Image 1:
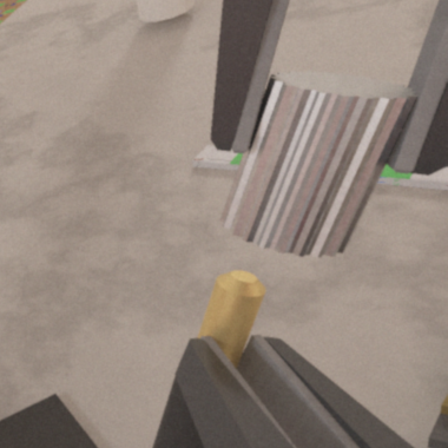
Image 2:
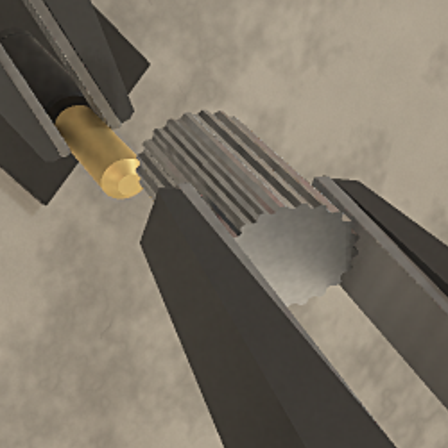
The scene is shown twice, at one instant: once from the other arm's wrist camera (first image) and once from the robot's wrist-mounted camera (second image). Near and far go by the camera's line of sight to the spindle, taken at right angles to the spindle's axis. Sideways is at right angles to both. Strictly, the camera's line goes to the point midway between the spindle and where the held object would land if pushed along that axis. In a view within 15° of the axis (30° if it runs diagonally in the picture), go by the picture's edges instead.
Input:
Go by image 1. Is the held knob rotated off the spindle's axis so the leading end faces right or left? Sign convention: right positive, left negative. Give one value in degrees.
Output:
-1.4
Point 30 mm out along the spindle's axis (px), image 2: (237, 304)
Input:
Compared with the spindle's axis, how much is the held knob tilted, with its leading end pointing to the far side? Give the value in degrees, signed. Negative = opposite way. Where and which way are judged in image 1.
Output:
-2.2
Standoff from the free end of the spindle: 16.6 mm
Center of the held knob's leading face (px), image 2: (193, 158)
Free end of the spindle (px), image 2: (130, 184)
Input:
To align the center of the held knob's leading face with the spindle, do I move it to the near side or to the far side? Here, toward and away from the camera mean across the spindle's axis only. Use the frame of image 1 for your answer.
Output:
Far side
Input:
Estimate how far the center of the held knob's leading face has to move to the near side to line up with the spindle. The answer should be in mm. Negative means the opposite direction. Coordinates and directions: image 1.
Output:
-14.7
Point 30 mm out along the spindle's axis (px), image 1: (299, 117)
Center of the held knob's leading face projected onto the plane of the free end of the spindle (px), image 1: (247, 319)
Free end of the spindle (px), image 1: (243, 276)
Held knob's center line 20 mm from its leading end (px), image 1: (334, 100)
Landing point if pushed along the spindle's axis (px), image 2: (136, 105)
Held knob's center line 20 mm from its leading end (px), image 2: (277, 246)
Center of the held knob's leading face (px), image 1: (280, 231)
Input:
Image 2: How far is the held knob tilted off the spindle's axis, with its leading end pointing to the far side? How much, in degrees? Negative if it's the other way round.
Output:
-0.3
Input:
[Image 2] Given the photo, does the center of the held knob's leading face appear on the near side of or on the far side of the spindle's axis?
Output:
Near side
